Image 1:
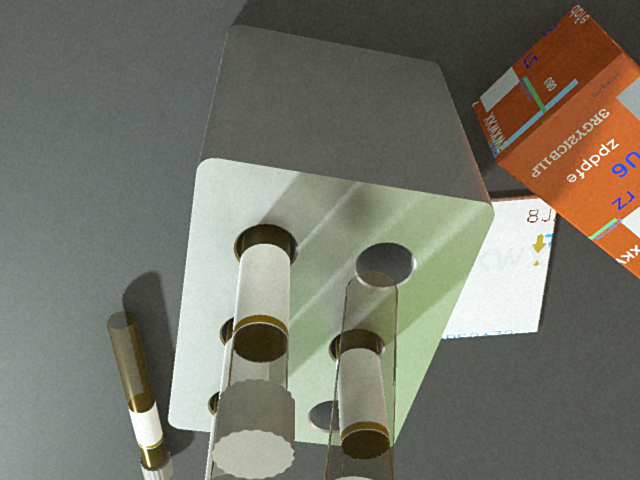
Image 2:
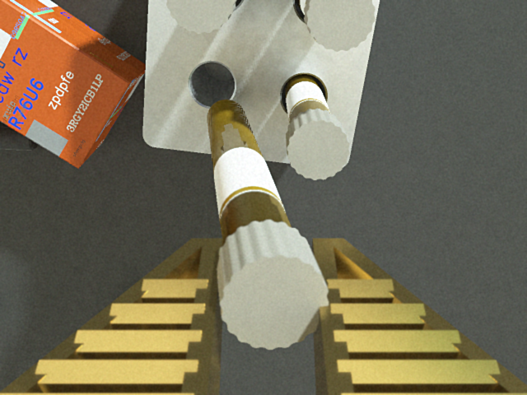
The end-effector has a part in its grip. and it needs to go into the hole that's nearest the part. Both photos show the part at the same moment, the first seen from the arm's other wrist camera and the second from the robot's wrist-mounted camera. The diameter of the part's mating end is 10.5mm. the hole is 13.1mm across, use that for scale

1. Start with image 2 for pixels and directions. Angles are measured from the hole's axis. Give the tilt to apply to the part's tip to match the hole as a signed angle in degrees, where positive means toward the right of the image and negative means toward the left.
+7°

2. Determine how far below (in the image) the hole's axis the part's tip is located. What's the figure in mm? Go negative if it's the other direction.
6.0

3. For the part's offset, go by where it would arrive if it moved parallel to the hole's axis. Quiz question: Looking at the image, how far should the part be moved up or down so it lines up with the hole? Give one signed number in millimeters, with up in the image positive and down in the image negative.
+6.0 mm

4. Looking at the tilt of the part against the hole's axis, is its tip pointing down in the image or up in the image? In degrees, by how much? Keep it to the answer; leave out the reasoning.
down, 1°
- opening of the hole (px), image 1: (385, 267)
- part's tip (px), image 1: (372, 289)
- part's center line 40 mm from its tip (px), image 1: (360, 457)
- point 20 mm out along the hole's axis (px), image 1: (394, 330)
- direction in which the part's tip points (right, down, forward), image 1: [0.10, -0.62, 0.78]
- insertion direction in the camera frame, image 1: [-0.03, -0.62, 0.79]
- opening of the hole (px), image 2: (212, 85)
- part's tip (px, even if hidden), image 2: (226, 117)
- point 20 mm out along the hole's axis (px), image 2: (205, 100)
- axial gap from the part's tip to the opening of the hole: 14.5 mm
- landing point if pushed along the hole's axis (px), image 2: (229, 105)
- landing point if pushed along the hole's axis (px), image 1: (366, 245)
